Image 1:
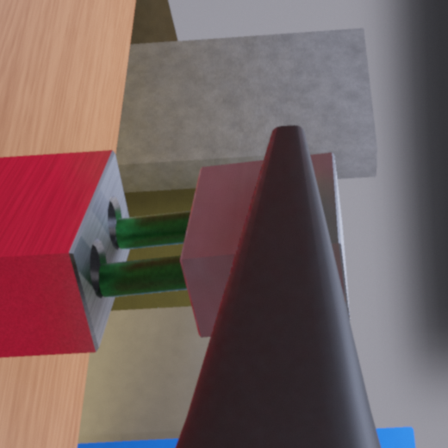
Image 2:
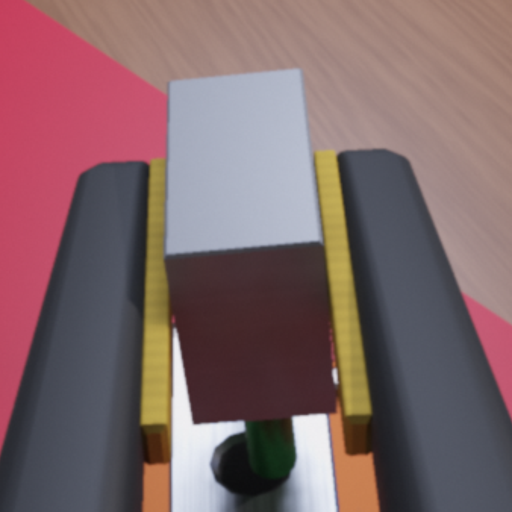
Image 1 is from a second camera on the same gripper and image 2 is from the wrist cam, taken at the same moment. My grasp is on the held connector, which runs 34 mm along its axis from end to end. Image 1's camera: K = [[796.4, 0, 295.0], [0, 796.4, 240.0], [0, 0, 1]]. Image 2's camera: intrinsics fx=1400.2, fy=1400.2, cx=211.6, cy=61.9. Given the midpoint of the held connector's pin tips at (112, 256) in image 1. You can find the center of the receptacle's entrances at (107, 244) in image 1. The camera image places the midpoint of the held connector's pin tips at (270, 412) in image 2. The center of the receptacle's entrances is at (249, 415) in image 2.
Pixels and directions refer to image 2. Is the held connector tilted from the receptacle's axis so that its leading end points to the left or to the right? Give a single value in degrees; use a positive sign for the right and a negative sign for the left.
3
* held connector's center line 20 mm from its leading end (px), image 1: (248, 242)
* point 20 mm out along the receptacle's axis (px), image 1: (245, 236)
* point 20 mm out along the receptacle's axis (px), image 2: (241, 269)
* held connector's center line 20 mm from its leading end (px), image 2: (252, 267)
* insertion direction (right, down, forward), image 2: [0.05, 0.83, 0.56]
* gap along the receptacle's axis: 0.3 mm
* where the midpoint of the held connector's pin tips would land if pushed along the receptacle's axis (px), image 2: (270, 414)
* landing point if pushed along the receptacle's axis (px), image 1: (110, 256)
